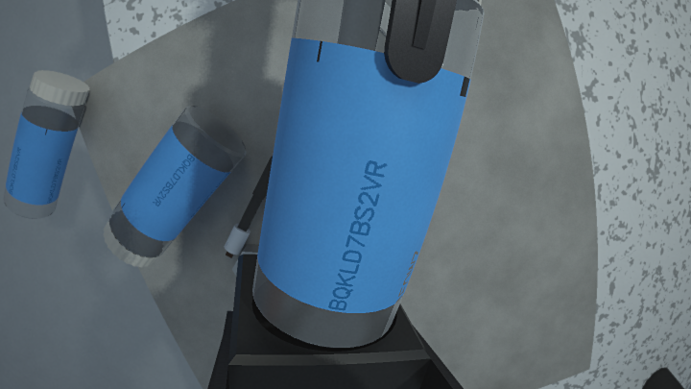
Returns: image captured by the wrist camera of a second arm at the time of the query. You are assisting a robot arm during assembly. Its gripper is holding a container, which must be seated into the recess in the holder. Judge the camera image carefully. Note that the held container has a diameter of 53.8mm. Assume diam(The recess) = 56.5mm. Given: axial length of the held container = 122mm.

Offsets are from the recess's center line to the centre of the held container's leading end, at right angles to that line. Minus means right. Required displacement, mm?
-0.9 mm
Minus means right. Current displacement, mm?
0.9 mm
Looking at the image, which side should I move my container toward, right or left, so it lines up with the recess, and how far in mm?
Right, 0.9 mm
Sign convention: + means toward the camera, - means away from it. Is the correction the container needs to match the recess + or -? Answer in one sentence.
The correction is -.
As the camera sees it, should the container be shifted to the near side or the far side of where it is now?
the far side
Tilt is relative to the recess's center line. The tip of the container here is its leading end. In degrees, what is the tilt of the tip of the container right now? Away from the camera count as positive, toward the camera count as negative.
+3.2°
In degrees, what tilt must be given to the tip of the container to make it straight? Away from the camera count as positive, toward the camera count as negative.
-3.2°
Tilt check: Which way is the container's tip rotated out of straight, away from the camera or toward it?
The tip is rotated 3.2° away from the camera.
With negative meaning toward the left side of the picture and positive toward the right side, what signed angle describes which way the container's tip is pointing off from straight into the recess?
-7.0°
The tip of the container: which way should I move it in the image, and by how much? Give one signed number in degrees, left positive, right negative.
-7.0°
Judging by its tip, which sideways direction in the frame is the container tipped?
Left
